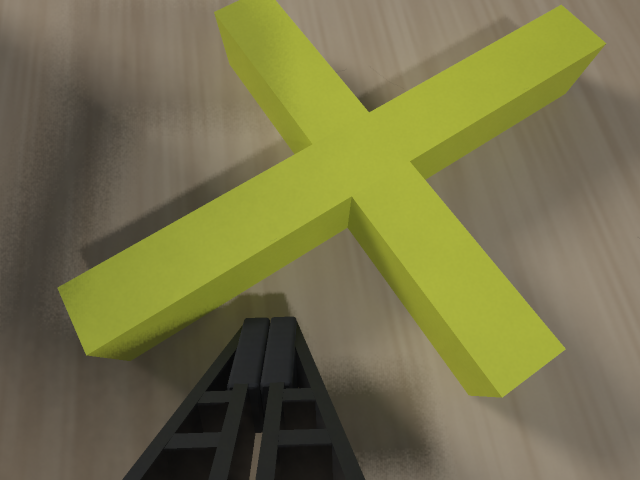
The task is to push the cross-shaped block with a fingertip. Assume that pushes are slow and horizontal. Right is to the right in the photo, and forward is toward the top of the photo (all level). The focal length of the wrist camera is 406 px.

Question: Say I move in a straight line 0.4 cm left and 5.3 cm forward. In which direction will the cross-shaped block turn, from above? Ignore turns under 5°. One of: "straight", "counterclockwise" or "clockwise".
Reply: clockwise

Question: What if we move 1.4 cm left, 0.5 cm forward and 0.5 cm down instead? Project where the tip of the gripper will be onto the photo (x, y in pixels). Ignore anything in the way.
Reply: (219, 319)

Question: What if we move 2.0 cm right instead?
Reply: (358, 338)
